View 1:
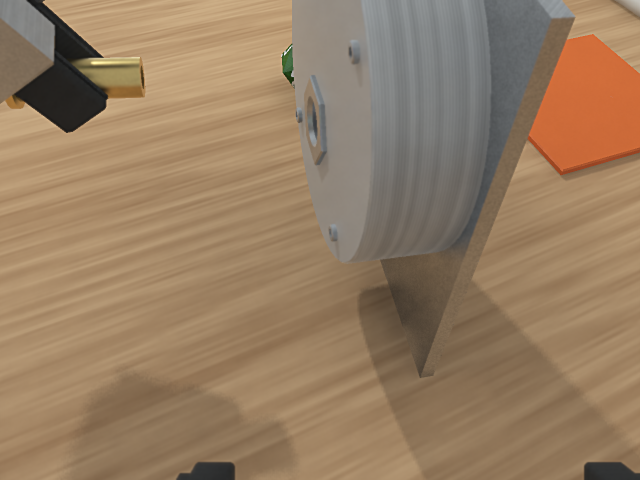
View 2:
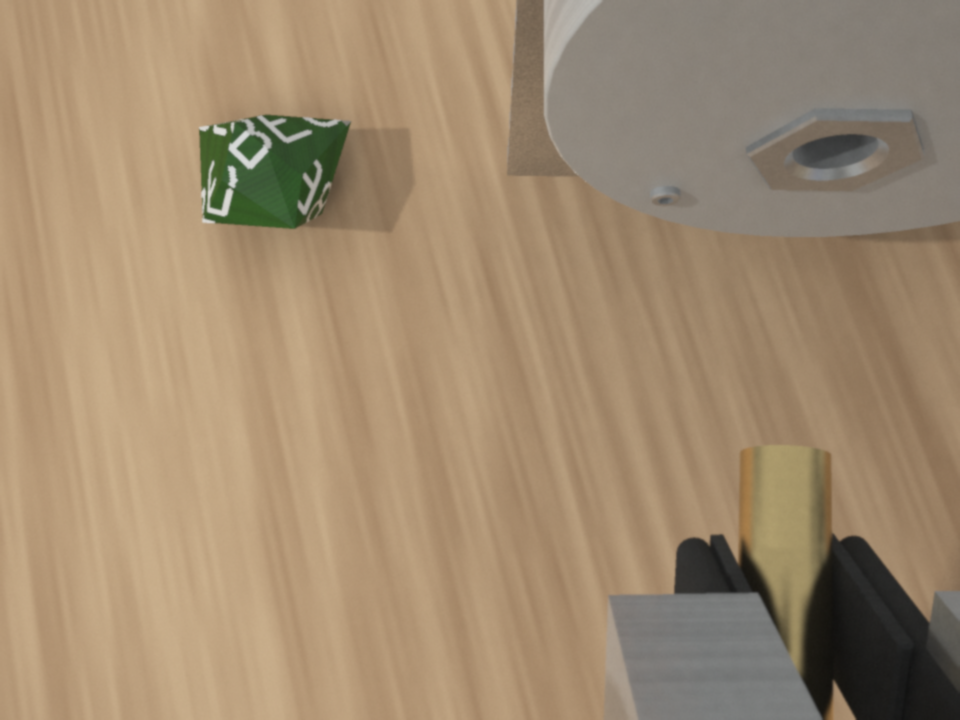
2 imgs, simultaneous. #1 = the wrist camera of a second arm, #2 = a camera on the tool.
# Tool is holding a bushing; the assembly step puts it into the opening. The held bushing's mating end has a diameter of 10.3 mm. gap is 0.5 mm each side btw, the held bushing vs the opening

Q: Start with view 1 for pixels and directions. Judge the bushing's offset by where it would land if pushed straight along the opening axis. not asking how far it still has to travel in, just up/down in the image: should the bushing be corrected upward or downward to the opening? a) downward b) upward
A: a
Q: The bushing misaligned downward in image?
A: No
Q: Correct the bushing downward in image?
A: Yes
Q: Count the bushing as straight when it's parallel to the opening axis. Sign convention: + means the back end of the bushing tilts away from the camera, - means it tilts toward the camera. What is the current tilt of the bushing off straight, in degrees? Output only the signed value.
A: +3
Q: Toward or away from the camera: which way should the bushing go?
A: Toward the camera
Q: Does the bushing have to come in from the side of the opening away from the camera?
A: Yes
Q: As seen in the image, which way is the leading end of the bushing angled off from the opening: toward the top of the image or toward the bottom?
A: bottom
